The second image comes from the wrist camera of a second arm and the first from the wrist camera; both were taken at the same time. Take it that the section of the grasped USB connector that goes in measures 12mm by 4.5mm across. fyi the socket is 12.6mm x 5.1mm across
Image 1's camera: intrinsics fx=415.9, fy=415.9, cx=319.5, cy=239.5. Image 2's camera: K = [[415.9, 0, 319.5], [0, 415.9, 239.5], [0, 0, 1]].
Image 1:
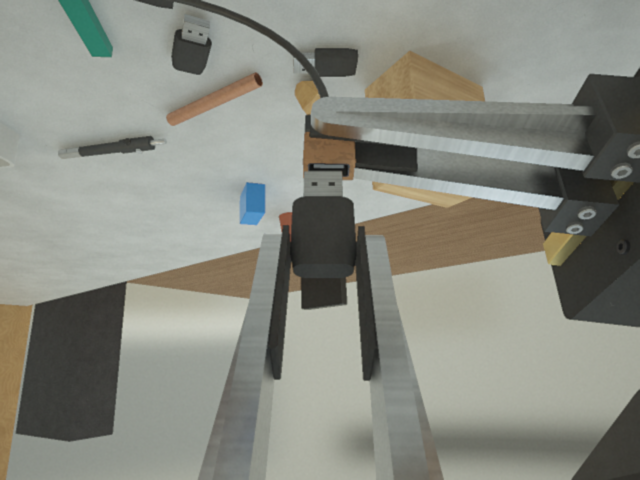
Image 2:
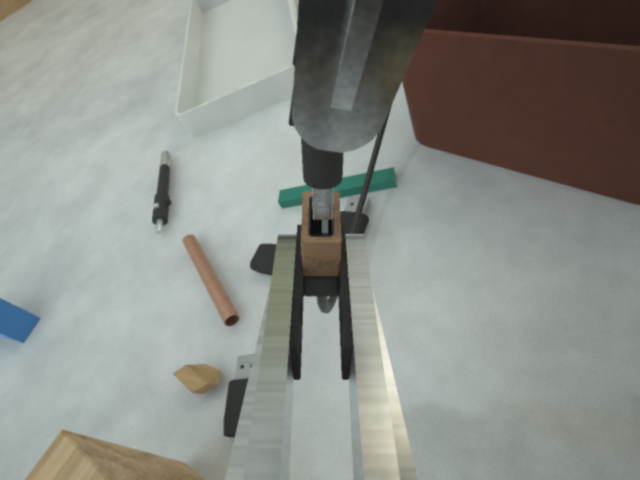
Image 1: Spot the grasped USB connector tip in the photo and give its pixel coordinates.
(322, 175)
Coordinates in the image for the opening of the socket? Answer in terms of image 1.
(328, 170)
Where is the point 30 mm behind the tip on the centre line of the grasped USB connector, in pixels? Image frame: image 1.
(323, 254)
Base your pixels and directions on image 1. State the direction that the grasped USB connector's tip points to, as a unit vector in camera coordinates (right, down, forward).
[0.00, -0.81, 0.59]
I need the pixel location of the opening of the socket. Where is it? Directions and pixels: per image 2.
(321, 215)
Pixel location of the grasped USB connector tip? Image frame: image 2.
(322, 201)
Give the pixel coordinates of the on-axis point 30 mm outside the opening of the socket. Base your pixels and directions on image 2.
(321, 101)
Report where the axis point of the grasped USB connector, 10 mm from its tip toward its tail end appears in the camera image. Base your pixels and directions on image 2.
(322, 168)
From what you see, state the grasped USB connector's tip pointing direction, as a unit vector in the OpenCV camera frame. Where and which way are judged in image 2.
[0.01, 0.63, 0.77]
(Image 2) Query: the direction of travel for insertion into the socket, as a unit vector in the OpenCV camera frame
[0.00, 0.65, 0.76]
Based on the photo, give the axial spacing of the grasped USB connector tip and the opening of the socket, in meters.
0.0030 m
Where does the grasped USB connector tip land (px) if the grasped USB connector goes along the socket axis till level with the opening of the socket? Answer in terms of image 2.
(322, 210)
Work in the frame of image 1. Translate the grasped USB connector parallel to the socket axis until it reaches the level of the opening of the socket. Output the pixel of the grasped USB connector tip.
(323, 169)
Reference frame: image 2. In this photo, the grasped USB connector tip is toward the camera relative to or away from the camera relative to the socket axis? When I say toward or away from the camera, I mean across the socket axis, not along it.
away
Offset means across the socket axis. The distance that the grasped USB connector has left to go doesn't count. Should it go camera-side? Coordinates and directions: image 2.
Yes.
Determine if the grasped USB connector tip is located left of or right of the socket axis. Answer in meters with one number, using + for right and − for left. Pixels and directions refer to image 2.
0.0003
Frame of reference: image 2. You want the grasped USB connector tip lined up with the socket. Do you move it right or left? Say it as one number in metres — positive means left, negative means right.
0.0003
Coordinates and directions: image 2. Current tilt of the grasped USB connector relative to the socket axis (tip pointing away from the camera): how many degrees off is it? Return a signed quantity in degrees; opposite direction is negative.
1
